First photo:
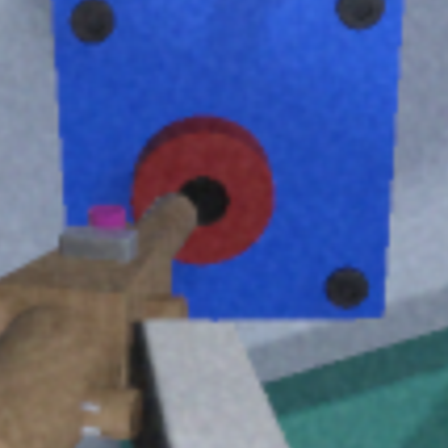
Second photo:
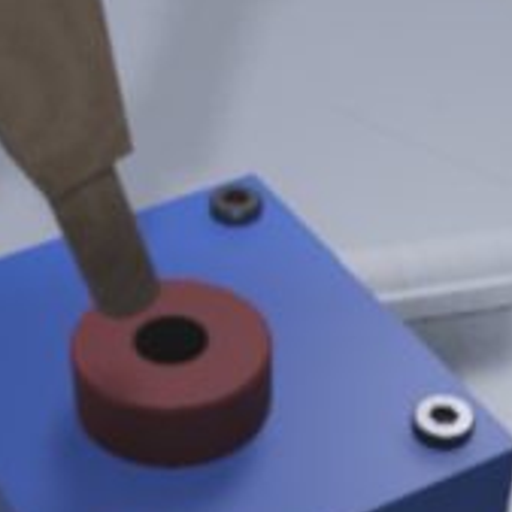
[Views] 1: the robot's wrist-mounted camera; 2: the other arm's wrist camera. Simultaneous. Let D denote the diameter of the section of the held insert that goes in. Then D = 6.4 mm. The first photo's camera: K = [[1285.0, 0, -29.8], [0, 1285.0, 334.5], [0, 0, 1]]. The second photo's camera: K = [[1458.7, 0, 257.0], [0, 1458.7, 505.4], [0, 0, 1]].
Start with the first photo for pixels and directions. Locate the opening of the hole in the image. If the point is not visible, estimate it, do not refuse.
(202,201)
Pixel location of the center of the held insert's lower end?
(174,215)
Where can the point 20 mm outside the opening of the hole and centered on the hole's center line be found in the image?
(204,262)
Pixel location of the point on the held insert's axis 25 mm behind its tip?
(119,285)
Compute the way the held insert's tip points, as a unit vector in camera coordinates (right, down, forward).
[0.38, -0.40, 0.83]
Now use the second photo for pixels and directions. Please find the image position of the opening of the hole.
(170,339)
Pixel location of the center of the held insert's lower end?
(128,295)
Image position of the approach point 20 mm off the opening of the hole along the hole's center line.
(161,160)
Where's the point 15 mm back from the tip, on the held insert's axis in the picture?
(73,166)
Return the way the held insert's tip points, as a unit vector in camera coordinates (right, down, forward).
[0.24, 0.60, 0.76]
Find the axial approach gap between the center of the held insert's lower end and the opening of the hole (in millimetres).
6.4
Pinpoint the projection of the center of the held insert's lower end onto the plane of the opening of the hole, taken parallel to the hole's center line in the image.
(132,348)
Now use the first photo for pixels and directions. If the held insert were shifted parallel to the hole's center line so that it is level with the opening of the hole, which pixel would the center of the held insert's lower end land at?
(174,197)
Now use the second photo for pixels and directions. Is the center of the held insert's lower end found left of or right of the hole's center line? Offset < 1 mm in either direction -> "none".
left
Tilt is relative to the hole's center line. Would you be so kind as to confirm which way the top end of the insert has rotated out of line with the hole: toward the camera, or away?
Toward
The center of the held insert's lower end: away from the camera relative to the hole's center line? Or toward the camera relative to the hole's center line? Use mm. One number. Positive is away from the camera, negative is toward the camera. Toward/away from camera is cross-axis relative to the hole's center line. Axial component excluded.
-0.9
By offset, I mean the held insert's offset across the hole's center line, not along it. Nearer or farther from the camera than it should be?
nearer
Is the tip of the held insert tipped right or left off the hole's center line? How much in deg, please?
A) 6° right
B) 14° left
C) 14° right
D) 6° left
C
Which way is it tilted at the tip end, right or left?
right
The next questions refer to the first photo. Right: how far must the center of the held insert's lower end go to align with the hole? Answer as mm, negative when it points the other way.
+3.7
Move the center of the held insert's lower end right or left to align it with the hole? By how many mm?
3.7 mm right
